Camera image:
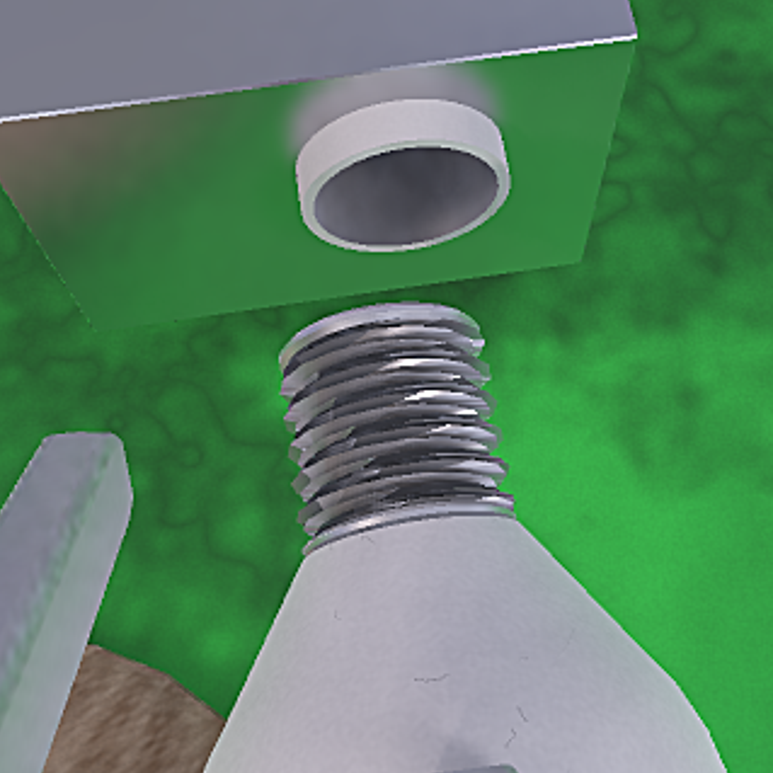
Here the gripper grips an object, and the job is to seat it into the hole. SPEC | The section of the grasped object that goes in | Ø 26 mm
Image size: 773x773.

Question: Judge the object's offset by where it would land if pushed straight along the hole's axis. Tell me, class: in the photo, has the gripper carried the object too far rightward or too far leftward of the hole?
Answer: It has carried it too far leftward.

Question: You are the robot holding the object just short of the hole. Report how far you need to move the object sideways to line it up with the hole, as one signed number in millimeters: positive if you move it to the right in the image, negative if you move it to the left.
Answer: +7 mm

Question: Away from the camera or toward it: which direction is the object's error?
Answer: Toward the camera.

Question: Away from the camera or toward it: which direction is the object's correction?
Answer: Away from the camera.
